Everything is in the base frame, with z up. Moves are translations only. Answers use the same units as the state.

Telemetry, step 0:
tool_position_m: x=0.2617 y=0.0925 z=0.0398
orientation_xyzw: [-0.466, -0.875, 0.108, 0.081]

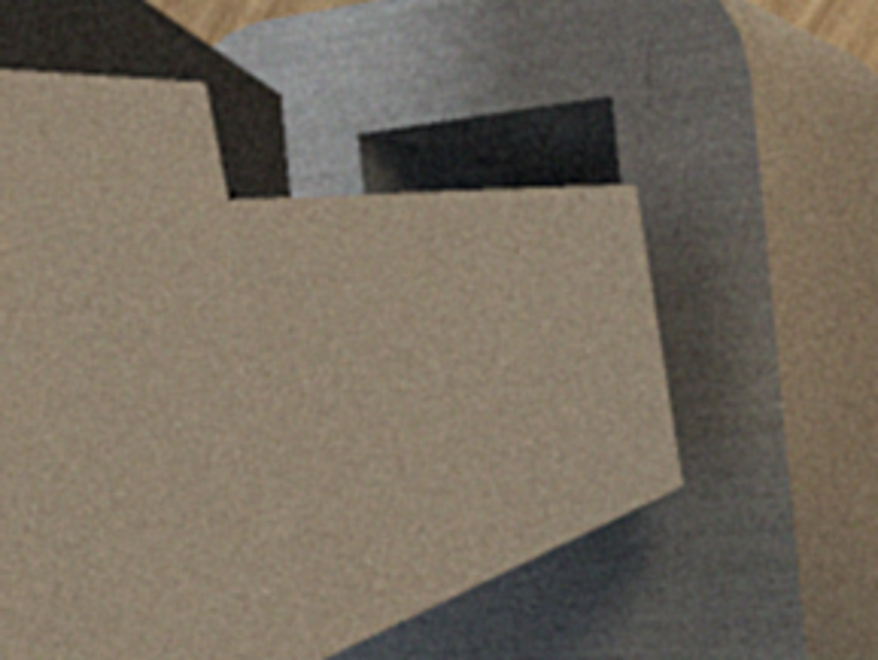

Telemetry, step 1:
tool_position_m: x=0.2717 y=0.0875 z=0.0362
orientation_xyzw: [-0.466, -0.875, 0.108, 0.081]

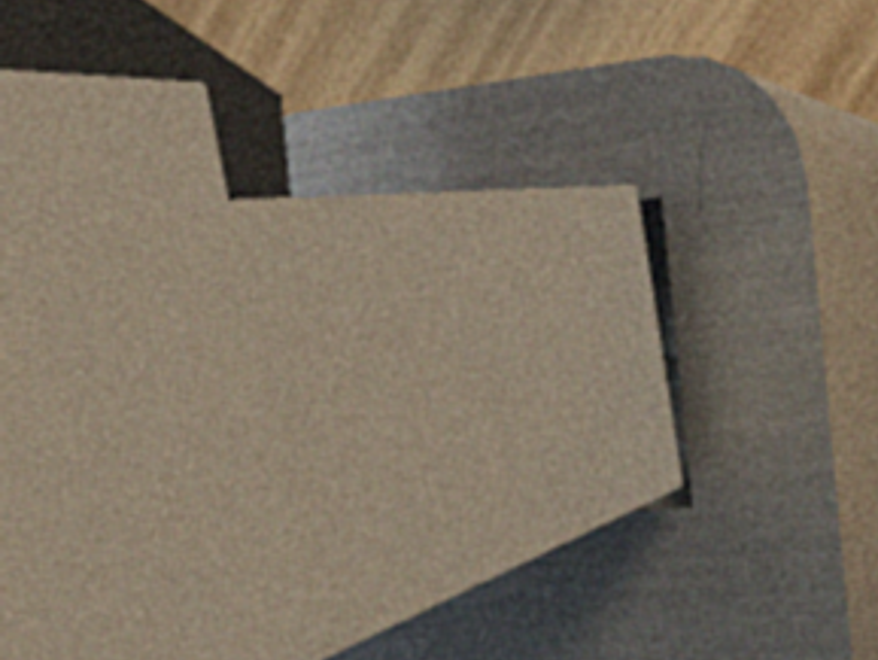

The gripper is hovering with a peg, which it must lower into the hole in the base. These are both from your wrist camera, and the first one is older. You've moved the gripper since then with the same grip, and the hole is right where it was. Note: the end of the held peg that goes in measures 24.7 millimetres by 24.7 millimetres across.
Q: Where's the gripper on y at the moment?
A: 0.0875 m
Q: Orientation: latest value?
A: [-0.466, -0.875, 0.108, 0.081]
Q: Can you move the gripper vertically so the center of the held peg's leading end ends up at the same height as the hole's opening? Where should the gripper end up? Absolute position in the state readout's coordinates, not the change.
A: x=0.2717 y=0.0875 z=0.0317
